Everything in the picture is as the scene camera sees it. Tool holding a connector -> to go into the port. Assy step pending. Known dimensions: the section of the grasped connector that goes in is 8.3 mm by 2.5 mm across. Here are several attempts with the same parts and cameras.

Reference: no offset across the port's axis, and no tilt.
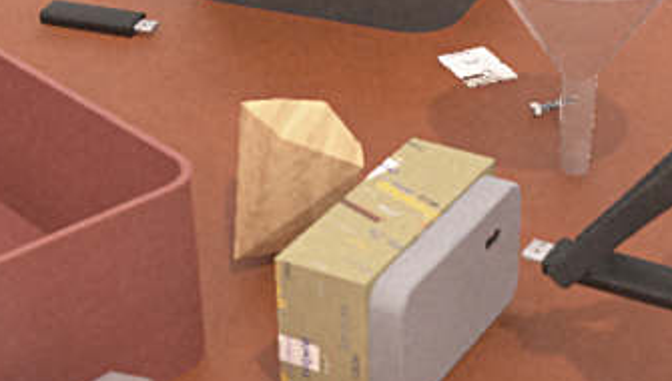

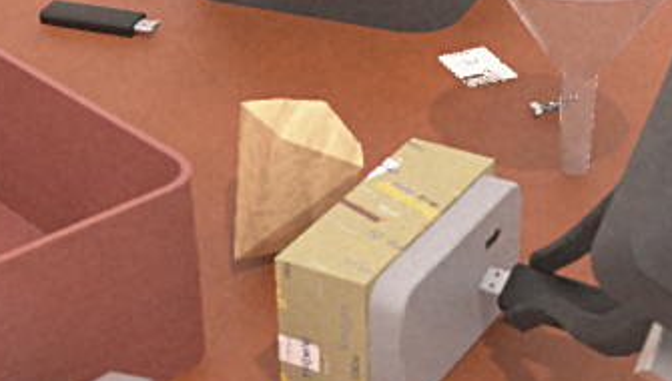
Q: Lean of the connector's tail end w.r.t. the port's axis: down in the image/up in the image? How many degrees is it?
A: 0.8° down
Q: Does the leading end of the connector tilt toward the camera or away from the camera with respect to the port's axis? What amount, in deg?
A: 1.2° away
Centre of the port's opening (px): (492, 238)

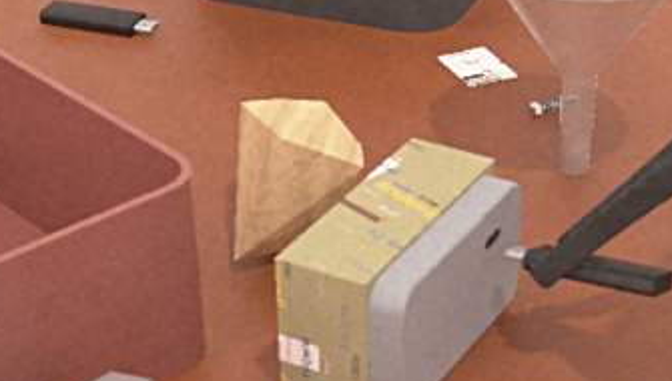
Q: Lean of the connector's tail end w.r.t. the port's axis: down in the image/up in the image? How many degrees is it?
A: 3.6° up
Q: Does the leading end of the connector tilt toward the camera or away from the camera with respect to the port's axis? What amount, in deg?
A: 5.5° away
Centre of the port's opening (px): (492, 238)

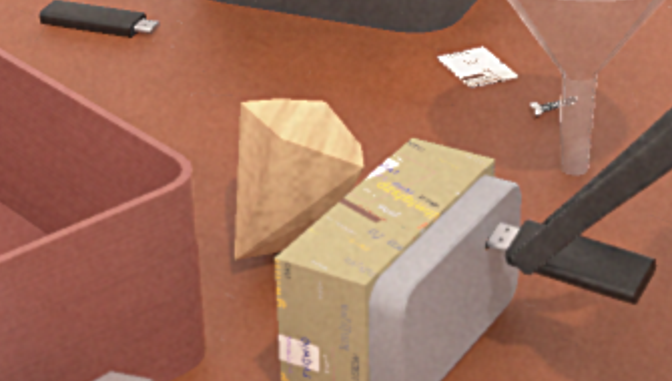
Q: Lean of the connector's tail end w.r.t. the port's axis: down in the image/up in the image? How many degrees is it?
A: 1.8° down
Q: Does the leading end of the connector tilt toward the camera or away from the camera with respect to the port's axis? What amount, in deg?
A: 2.3° away
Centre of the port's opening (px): (492, 238)

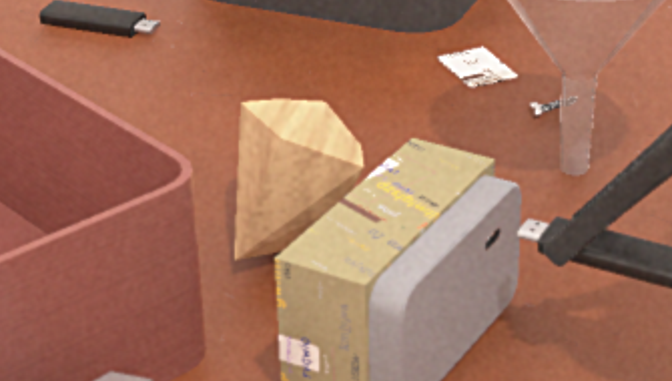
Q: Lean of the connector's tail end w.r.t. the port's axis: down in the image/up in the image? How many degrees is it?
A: 0.4° up
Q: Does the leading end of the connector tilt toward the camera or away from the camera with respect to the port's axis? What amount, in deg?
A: 3.2° toward
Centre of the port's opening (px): (492, 238)

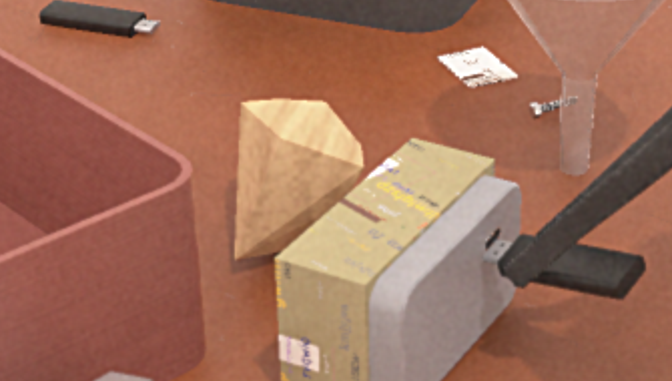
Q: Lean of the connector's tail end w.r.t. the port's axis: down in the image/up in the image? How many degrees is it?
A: 4.0° up
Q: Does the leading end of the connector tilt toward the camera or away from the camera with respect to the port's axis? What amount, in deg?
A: 14.6° away
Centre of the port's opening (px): (492, 238)

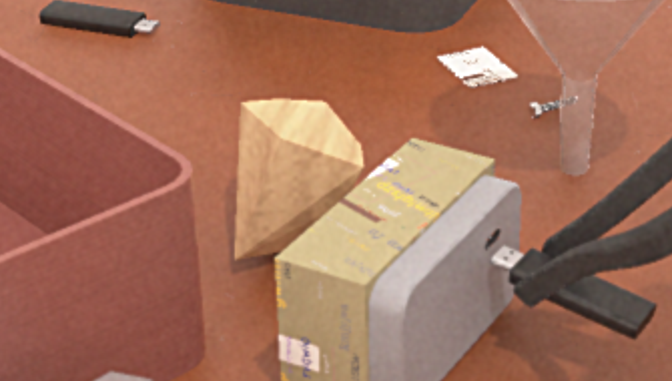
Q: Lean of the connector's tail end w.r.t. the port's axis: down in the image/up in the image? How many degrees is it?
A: 8.4° down
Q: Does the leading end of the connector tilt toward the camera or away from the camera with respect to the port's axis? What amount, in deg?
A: 4.7° toward
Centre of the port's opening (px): (492, 238)

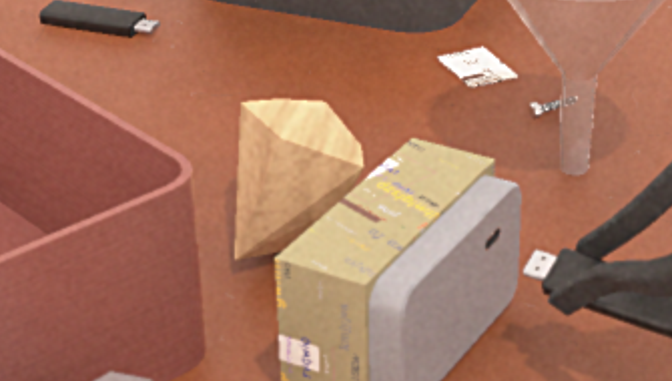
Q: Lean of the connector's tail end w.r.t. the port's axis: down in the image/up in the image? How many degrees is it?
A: 2.9° down
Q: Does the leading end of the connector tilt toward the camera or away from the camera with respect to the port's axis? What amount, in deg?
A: 0.8° away
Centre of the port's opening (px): (492, 238)
